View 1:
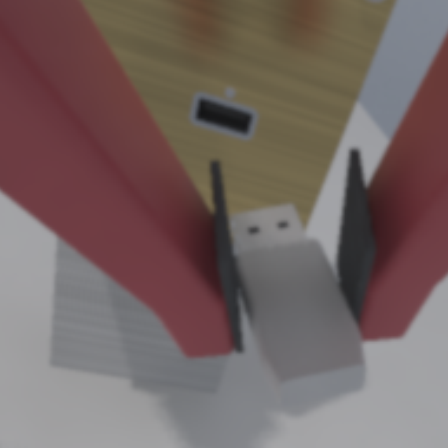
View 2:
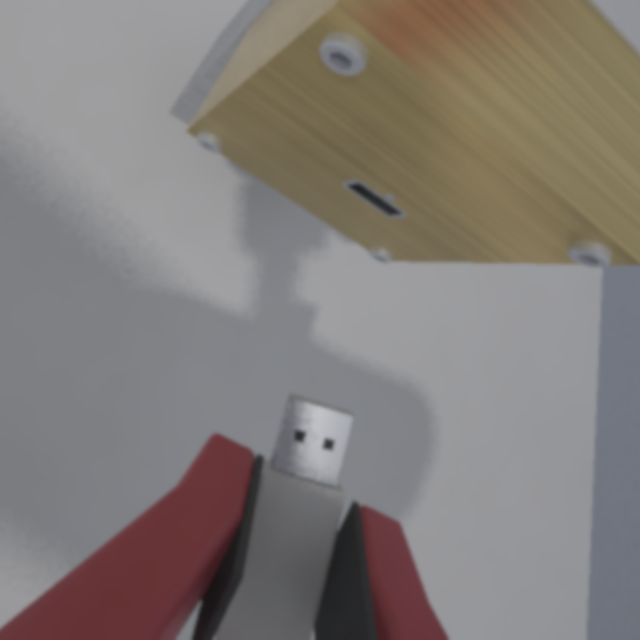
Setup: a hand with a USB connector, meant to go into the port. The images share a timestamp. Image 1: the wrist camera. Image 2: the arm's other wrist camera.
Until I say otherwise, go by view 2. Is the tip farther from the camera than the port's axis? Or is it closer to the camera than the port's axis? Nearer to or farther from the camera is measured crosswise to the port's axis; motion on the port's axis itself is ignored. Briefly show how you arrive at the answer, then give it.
View 2: tip at (321, 403), port at (374, 199)
View 1: tip at (262, 218), port at (224, 116)
Let g be the gap along the axis, d the offset away from view 2's camera, and s the offset to the right in view 2
s ≈ 5.9 mm
In view 2 it looks 38.0 mm out along the axis: 0.93 g + 0.37 d - 0.01 s = 38.0
In view 1 it looks 16.7 mm out along the axis: 0.4 g + 0.89 d - 0.23 s = 16.7
Solving: g = 40.0 mm, d = 2.3 mm
Final answer: farther
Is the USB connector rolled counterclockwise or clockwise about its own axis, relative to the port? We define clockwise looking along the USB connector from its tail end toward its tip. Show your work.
Across its tip, its midline runs from (290, 394) to (352, 413)
Matched to the port, that would run from (293, 397) to (348, 410)
So it's rolled about 21° counterclockwise
Final answer: counterclockwise
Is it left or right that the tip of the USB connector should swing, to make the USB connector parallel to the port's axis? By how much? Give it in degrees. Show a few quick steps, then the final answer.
Tip at (321, 403)
30 mm back along its center line: (271, 591)
If it were straight, that would be at (245, 588)
The difference has a component of 27.3 px right
At about 6.28 px/mm, that's 27.3 / 6.28 = 4.3 mm
Its tail end leans asin(4.3 / 30) = 8° that way, so its tip points left
Final answer: 8° right
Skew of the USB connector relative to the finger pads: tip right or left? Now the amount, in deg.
9° left
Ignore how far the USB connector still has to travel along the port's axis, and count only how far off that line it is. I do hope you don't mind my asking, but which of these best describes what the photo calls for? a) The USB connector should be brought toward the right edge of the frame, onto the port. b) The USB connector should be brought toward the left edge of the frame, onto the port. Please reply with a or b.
b
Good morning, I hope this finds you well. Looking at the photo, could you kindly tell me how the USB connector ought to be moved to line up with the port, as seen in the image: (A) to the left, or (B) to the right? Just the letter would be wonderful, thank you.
A
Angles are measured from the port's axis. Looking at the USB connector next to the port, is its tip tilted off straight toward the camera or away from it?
Its tip is tilted off toward the camera.
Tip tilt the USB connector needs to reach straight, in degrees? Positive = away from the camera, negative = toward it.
+7°
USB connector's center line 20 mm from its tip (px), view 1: (288, 291)
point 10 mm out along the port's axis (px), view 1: (224, 137)
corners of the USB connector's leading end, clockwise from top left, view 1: (229, 214), (293, 202), (293, 223), (231, 234)
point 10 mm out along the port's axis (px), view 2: (356, 242)
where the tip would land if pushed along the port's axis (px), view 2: (399, 214)
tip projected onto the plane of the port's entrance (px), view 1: (252, 121)
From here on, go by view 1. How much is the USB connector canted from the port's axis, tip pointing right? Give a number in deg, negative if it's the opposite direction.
-9
